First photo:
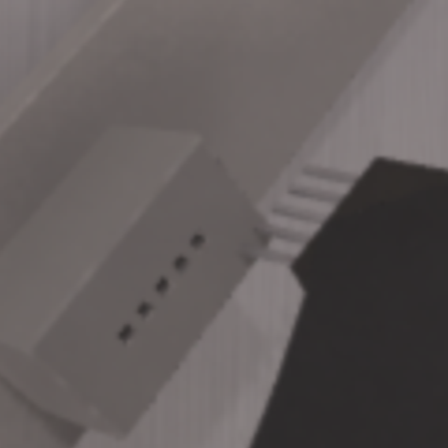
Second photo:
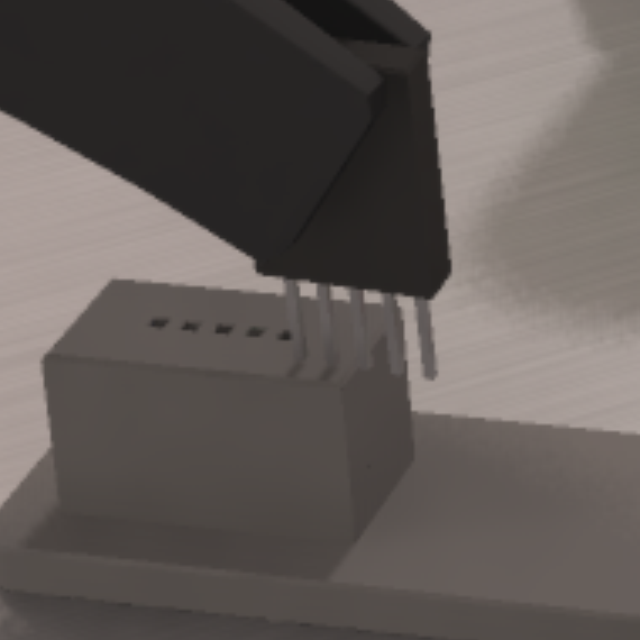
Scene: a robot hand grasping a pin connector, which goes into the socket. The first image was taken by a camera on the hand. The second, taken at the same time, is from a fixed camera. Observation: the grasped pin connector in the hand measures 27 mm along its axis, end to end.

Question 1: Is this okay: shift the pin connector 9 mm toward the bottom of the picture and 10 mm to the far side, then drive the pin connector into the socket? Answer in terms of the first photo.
Not yet. That move goes the wrong way. Tilt the pin connector's rear end 3 deg toward the top of the picture and 5 deg to the near side, pivoting on its tip. Roll it 4 deg counterclockwise, as seen from its rear end. Move the pin connector 9 mm toward the bottom of the picture and 10 mm to the near side. Then push it straight in.
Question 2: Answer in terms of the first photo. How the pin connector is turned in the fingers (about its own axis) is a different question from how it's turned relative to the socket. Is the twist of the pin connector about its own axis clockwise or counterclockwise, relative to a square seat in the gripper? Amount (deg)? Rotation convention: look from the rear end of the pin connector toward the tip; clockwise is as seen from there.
0 deg
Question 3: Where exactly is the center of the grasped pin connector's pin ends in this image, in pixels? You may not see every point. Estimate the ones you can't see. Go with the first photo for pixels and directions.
(274, 207)
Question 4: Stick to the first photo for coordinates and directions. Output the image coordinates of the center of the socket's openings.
(164, 286)
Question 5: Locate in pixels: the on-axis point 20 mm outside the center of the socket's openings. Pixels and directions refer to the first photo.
(329, 327)
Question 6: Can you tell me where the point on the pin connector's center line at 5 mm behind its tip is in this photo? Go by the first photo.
(315, 217)
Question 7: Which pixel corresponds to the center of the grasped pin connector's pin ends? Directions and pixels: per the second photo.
(365, 367)
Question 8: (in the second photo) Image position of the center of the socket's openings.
(222, 329)
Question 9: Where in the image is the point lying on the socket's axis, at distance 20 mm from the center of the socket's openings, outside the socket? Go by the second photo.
(196, 81)
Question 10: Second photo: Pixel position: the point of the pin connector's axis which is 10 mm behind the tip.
(350, 250)
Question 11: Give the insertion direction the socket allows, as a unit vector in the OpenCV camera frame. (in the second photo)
[0.02, 0.88, 0.47]
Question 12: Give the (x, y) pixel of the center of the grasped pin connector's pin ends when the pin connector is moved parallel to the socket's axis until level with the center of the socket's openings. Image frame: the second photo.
(366, 370)
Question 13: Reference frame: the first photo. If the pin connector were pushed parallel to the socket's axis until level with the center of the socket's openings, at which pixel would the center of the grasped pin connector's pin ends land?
(272, 207)
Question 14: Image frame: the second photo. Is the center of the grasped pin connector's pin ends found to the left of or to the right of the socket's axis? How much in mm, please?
10 mm right
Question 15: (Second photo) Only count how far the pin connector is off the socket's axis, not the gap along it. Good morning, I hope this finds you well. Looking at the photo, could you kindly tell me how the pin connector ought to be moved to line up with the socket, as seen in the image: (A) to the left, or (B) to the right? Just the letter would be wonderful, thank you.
A
